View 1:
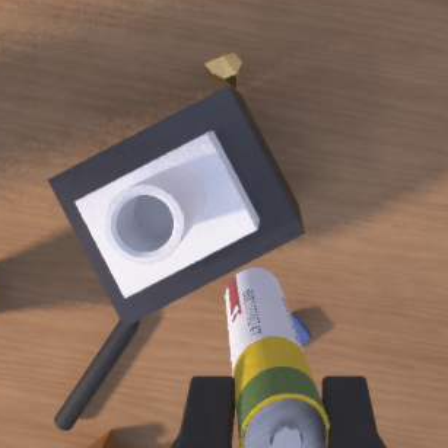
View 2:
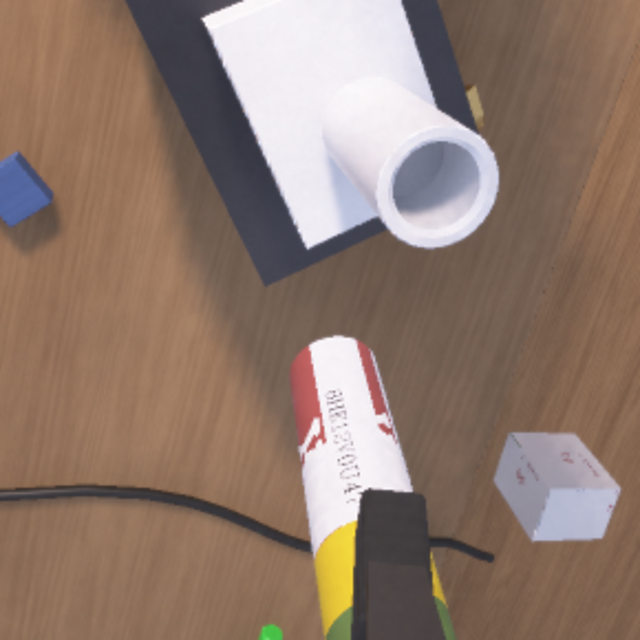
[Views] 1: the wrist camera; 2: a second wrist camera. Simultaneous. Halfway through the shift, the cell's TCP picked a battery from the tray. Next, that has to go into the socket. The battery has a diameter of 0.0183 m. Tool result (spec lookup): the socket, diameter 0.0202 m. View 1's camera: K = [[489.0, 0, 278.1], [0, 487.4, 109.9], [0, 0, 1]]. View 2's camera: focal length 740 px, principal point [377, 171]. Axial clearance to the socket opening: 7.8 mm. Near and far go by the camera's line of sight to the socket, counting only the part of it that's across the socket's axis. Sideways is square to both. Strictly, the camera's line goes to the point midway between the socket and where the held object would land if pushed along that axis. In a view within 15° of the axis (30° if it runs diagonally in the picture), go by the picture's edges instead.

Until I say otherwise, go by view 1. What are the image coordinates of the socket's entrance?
[143, 224]
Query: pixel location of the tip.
[253, 294]
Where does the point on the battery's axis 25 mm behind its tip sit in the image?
[262, 333]
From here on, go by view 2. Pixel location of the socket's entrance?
[439, 188]
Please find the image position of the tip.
[332, 370]
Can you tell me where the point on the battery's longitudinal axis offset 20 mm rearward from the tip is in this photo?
[348, 443]
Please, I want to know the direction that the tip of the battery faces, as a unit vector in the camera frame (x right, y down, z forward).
[-0.20, -0.44, 0.88]
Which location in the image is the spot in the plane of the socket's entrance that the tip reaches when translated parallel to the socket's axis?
[324, 350]
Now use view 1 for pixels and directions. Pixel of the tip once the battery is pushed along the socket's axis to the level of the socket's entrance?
[254, 285]
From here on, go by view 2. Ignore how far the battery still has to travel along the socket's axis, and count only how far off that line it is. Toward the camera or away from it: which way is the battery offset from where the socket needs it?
Away
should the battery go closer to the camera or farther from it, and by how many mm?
closer to the camera, 17.0 mm
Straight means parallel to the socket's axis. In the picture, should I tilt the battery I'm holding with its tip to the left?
Yes
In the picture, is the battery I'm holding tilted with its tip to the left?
No
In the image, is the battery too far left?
Yes
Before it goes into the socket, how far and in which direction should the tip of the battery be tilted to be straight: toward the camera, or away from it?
4.2° away from the camera
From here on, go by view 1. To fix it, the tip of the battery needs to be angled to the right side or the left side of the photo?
It needs to be angled to the right side.
